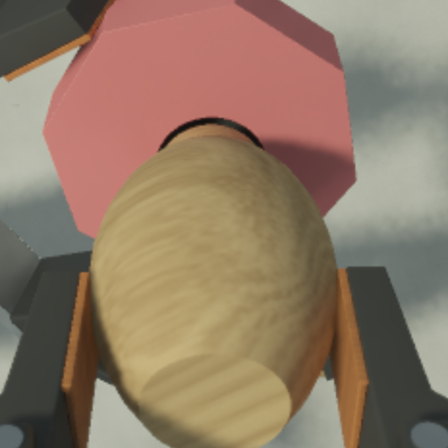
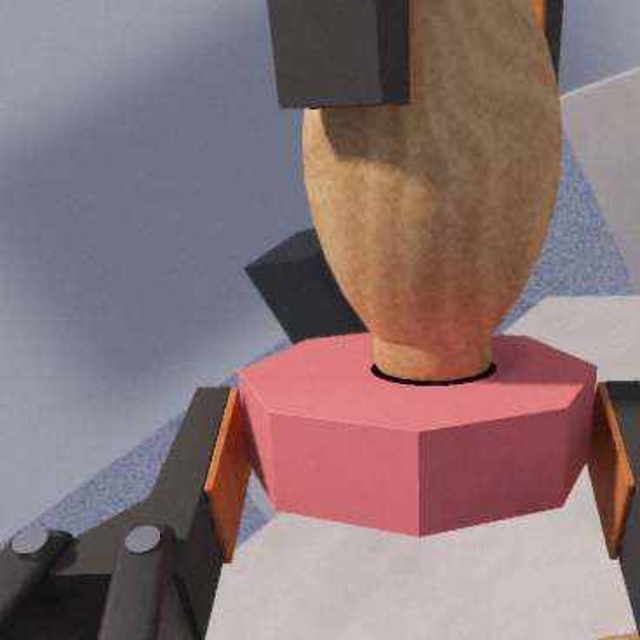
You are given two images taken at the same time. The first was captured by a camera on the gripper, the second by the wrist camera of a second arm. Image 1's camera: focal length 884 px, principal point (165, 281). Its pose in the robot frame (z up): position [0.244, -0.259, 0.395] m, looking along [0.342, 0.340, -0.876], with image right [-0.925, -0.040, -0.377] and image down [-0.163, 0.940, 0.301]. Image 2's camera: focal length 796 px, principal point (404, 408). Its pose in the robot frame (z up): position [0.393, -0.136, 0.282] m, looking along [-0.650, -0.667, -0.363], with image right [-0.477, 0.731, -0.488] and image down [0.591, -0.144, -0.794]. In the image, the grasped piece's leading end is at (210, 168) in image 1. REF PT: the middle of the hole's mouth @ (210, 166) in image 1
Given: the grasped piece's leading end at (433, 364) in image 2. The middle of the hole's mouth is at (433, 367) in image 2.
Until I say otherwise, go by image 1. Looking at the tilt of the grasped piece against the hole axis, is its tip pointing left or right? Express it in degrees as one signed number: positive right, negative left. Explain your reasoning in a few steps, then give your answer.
Tip at (210, 168)
50 mm back along its center line: (213, 349)
If it were straight, that would be at (213, 349)
The difference has a component of 0.5 px left
At about 6.72 px/mm, that's 0.5 / 6.72 = 0.1 mm
Its back end leans asin(0.1 / 50) = 0° that way
So: 0
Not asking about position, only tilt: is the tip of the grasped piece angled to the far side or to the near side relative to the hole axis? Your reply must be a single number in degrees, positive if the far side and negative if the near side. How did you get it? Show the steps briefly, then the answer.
Tip at (210, 168)
50 mm back along its center line: (213, 349)
If it were straight, that would be at (213, 349)
The difference has a component of 0.4 px to the far side
At about 4.85 px/mm, that's 0.4 / 4.85 = 0.1 mm
Its back end leans asin(0.1 / 50) = 0° that way
So: 0
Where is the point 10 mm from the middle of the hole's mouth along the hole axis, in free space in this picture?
(211, 195)
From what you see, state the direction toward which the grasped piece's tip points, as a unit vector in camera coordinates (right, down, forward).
[0.03, -0.64, 0.77]
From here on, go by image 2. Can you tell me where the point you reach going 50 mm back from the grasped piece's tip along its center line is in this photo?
(431, 44)
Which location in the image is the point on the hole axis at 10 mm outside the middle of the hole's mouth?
(432, 309)
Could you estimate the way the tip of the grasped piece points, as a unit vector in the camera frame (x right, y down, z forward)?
[0.02, 0.95, 0.33]
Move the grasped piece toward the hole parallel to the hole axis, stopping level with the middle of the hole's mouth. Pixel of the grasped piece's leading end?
(433, 367)
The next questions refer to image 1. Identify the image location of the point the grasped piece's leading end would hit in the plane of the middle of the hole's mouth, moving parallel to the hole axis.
(210, 166)
